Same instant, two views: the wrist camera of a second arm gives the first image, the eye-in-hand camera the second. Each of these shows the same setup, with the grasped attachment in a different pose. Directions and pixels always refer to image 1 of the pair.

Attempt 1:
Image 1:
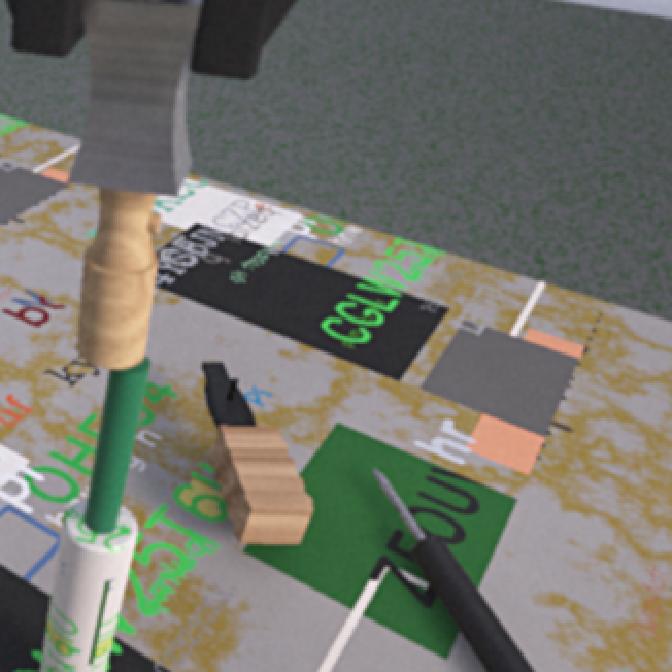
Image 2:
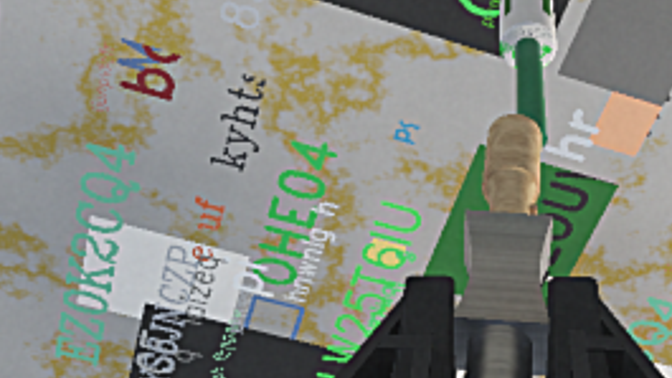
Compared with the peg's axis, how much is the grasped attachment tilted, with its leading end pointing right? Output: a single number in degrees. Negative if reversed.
2.7

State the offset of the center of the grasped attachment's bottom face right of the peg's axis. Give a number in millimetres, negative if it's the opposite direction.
-3.4

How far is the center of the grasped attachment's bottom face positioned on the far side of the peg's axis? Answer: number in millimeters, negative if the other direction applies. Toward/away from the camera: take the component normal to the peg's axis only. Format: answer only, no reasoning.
1.5

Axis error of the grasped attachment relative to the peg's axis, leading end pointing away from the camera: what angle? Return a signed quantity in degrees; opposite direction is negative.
0.0
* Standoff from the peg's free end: 0.4 mm

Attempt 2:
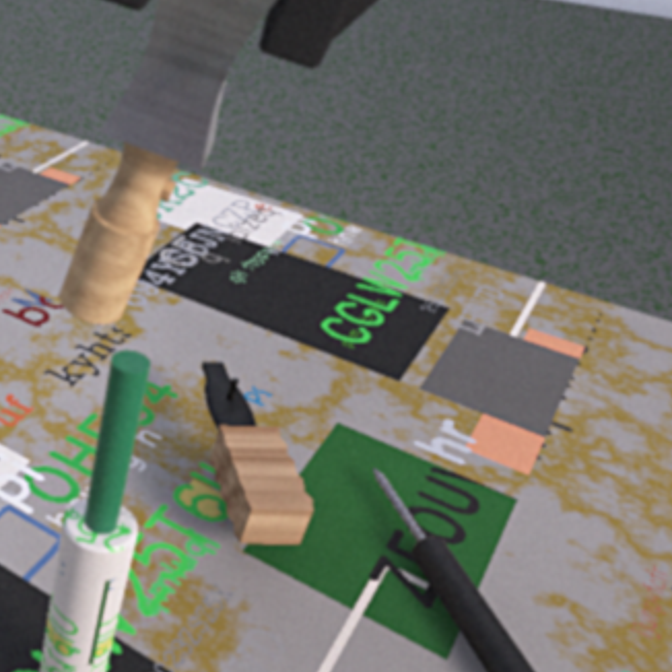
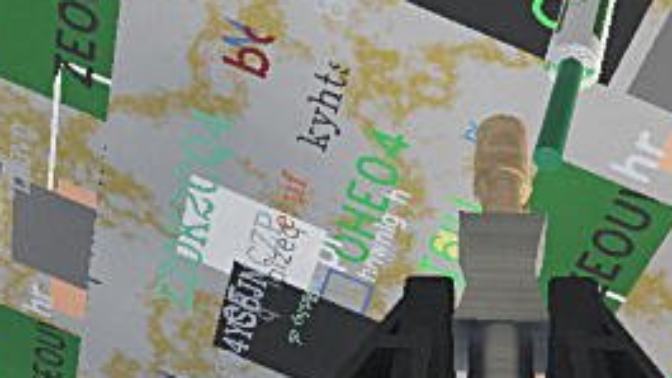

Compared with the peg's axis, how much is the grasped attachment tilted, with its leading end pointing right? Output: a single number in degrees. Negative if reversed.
-11.5

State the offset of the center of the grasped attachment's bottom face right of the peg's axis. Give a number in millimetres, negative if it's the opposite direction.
-7.8

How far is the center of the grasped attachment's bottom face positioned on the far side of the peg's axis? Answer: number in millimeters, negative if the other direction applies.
8.4

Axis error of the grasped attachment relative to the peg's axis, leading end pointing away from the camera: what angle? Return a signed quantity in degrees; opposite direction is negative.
0.9
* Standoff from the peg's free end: 4.0 mm

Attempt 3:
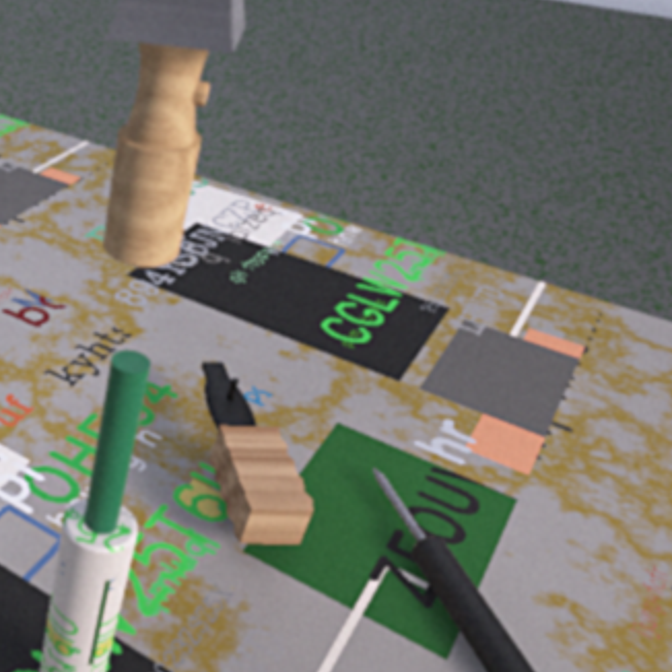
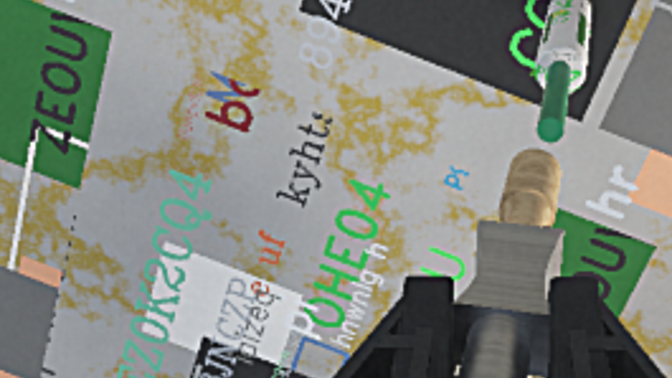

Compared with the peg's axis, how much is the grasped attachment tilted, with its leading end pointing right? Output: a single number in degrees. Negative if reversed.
0.6

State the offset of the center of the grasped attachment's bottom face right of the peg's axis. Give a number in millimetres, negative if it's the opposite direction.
-1.7

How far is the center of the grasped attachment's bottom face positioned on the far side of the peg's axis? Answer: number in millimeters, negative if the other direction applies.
0.1

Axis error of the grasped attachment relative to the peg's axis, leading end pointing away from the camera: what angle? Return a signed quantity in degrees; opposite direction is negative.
-0.1
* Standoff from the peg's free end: 19.7 mm

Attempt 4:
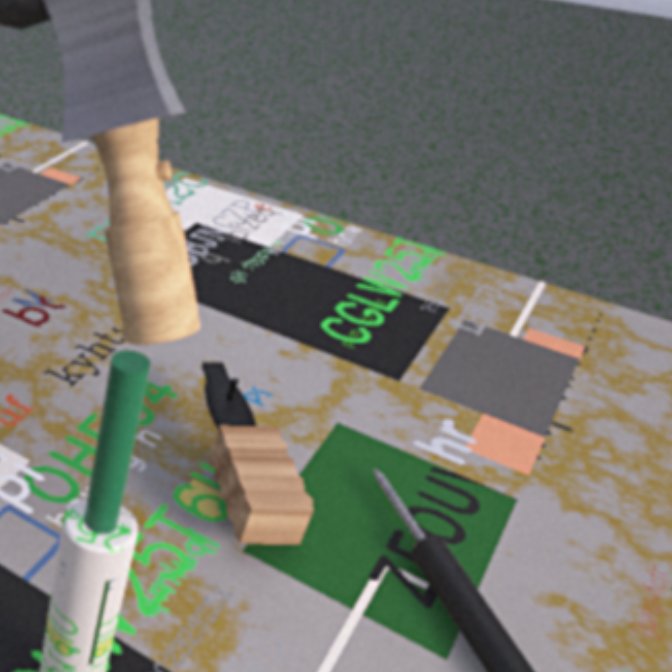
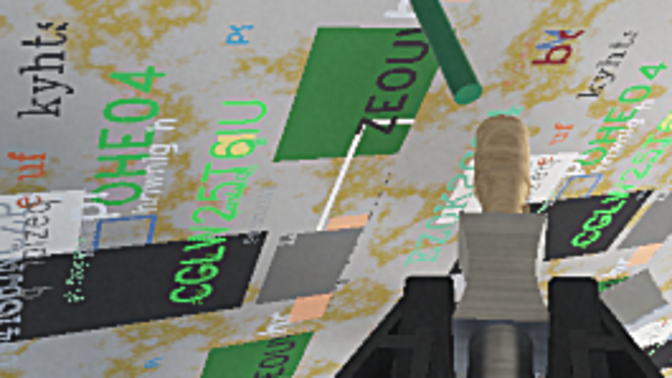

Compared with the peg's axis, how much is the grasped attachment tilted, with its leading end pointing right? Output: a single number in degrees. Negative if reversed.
21.0

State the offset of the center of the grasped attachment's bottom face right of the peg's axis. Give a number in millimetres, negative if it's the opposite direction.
3.8

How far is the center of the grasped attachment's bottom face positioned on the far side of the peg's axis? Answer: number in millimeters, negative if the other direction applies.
-4.6

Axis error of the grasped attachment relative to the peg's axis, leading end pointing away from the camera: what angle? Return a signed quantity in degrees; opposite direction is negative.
-20.6
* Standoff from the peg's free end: 8.9 mm

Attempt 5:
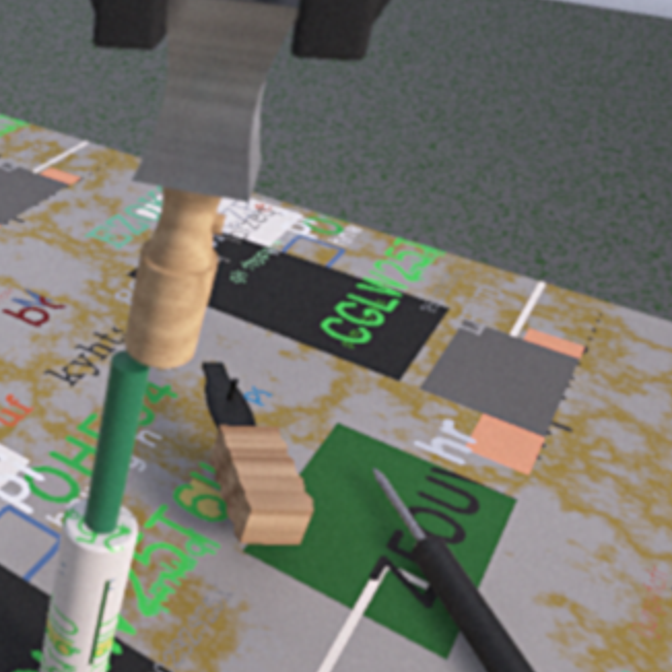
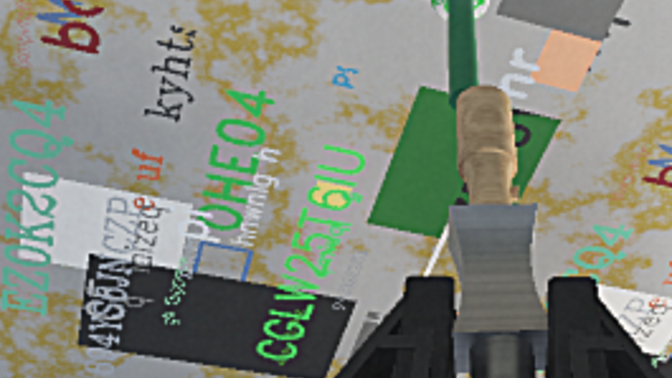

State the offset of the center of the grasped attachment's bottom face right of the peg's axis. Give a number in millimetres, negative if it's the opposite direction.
3.7

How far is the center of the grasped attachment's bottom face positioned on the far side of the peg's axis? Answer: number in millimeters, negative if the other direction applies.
1.2

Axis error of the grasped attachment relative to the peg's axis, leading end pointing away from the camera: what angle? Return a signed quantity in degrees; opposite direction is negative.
4.1
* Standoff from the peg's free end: 2.9 mm
